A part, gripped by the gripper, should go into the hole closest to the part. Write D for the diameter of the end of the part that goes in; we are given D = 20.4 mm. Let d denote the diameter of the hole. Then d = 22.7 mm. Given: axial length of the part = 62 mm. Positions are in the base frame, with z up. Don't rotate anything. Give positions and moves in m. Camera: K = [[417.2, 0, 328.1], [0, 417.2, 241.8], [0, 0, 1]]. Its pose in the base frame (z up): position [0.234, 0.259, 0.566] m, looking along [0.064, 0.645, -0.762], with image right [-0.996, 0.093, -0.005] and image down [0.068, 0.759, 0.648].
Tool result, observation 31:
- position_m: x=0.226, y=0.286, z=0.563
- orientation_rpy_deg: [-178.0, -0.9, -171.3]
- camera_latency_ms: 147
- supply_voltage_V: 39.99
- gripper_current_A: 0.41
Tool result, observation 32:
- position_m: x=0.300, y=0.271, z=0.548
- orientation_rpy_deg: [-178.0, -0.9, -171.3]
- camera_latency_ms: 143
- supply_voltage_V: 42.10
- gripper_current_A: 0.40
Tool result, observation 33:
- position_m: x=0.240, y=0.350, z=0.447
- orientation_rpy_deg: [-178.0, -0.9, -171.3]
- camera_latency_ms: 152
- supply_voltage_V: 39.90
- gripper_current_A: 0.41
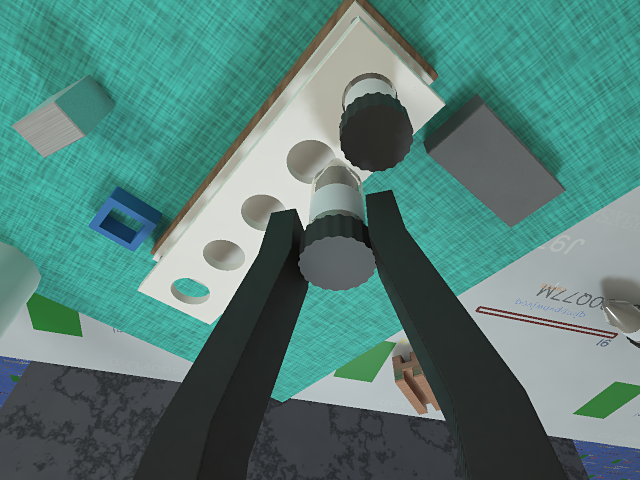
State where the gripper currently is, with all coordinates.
x=0.240, y=0.350, z=0.447
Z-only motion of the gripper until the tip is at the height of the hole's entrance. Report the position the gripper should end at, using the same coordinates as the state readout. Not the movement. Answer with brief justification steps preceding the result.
Now at x=0.240, y=0.350, z=0.447
Move by x=0.000, y=0.000, z=-0.007
x: 0.240 + 0.000 = 0.240
y: 0.350 + 0.000 = 0.350
z: 0.447 - 0.007 = 0.440
Final answer: x=0.240, y=0.350, z=0.440
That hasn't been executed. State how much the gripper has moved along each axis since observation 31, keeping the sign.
x=0.014, y=0.064, z=-0.116
